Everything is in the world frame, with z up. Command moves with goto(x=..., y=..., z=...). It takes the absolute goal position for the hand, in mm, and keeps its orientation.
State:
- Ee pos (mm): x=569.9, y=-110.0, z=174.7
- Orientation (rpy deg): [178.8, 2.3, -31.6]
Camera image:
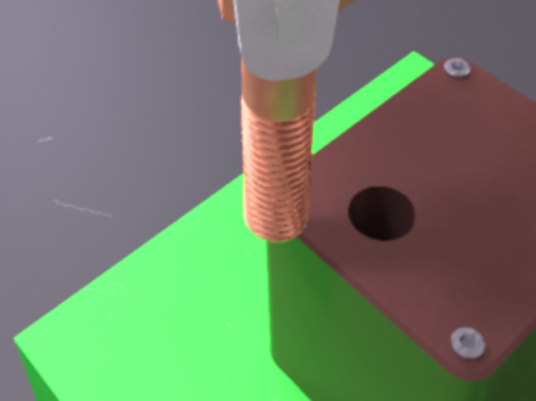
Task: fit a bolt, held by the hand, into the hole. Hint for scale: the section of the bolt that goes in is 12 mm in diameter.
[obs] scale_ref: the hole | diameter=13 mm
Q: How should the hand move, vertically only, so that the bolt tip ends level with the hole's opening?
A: goto(x=569.9, y=-110.0, z=166.2)
